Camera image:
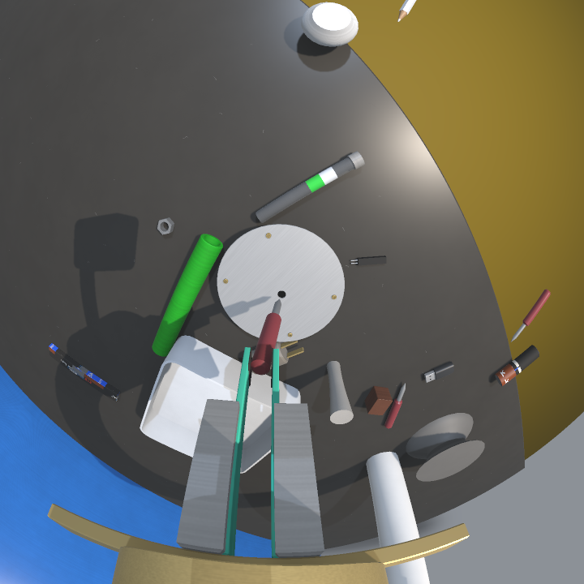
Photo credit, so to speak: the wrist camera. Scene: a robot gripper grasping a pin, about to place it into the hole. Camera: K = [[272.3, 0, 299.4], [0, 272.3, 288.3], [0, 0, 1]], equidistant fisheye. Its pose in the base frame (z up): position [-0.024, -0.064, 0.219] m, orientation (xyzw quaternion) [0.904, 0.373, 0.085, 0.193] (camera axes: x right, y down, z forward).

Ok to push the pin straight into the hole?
No. Tilt the pin's tail end 4 degrees to the right, pivoting on its tip. Shift the pin 1 mm to the right and 1 mm further from the camera. Then slide it straight in.
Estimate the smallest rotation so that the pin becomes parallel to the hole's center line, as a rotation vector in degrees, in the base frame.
[-3, 3, 0]
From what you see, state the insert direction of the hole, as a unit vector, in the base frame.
[0.00, 0.00, -1.00]
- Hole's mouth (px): [281, 294]
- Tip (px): [279, 299]
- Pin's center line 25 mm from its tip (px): [274, 315]
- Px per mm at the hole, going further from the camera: 1.1
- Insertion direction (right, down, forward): [-0.01, -0.41, 0.91]
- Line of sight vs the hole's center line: 26 degrees
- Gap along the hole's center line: 12 mm
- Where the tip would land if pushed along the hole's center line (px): [280, 293]
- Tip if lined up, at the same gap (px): [280, 301]
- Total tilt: 4 degrees
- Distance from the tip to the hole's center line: 2 mm
